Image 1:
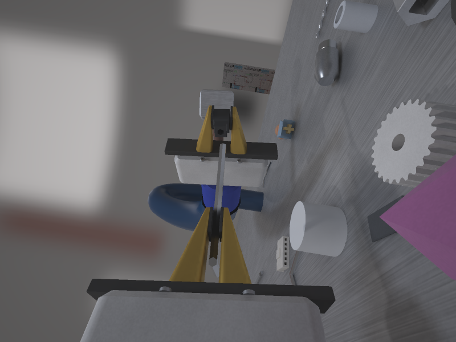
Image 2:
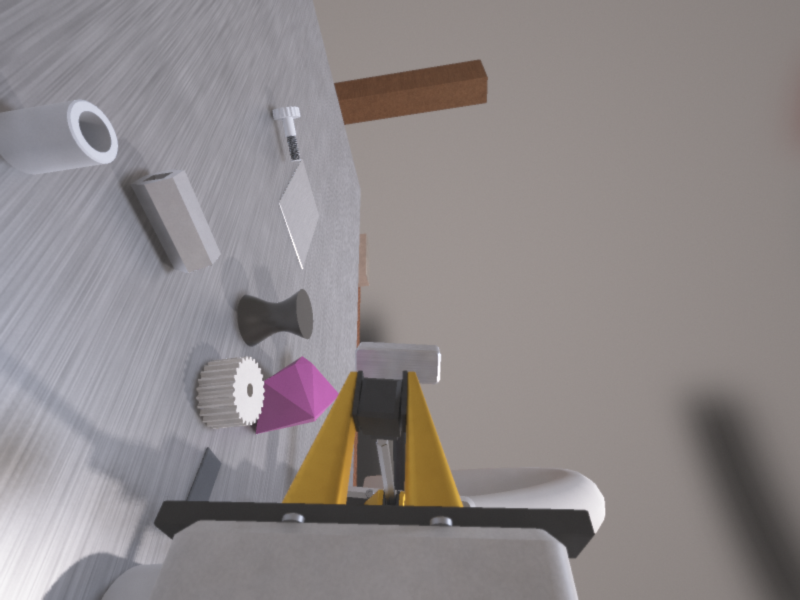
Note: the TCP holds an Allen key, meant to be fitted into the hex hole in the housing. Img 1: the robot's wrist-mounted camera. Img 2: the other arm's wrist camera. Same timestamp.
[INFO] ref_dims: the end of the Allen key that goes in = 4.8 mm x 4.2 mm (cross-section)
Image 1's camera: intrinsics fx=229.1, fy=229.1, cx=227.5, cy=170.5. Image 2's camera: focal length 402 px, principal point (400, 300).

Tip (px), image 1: (223, 145)
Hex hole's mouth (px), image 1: (220, 132)
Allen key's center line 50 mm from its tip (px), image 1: (217, 210)
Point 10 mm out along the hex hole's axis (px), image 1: (219, 140)
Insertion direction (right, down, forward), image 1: [0.04, -0.71, 0.70]
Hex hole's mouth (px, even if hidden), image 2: (386, 426)
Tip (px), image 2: (382, 440)
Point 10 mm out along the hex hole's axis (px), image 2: (388, 436)
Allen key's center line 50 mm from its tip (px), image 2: (390, 497)
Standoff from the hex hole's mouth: 15.9 mm
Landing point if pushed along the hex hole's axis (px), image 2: (378, 424)
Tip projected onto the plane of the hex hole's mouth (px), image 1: (224, 131)
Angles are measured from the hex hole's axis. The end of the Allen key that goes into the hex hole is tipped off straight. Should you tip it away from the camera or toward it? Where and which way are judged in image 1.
away
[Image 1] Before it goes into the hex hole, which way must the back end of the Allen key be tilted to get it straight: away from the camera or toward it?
The back end must be tilted 10.3° toward the camera.
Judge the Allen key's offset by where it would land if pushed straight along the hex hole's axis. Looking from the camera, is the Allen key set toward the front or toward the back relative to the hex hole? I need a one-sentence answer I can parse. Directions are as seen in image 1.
It is set toward the front.
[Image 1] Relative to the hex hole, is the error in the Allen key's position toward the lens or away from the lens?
Toward the lens
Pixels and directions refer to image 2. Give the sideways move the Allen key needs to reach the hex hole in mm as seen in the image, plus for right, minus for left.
+2.6 mm
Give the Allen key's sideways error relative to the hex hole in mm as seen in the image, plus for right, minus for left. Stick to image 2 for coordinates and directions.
-2.6 mm
